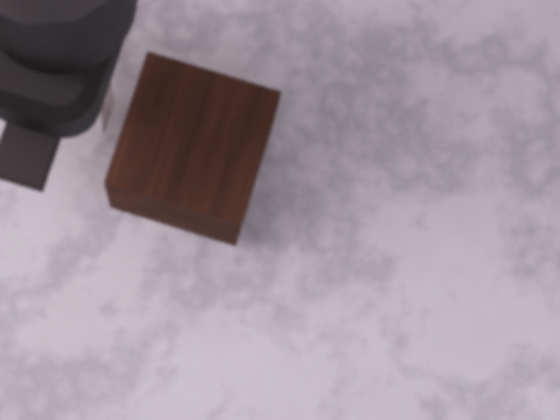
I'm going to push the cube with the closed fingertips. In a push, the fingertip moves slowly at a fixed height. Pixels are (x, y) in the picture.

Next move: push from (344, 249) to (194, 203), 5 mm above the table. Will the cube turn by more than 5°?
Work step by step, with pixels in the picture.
In the picture, it goes mostly left.
The center of mass is at (192, 151). Projected to the push's height, it's at (192, 163).
The push's line passes below the center of mass.
Pushing left, below the center of mass, turns it clockwise.
Answer: Yes
